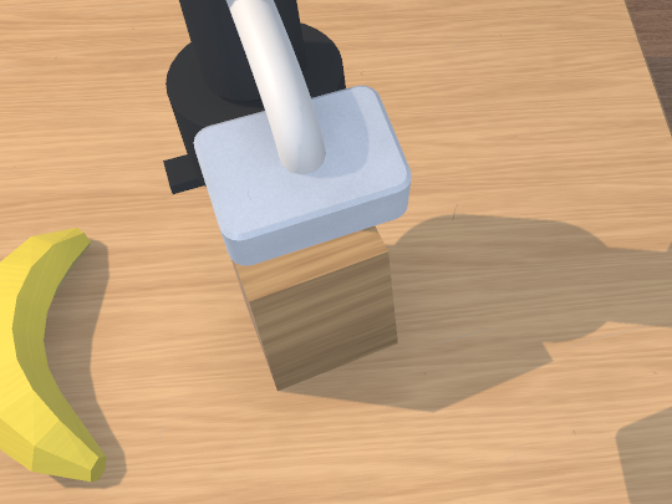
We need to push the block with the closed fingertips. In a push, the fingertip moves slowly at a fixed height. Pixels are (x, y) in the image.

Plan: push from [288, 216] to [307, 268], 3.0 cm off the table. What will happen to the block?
It slides along with almost no turn.
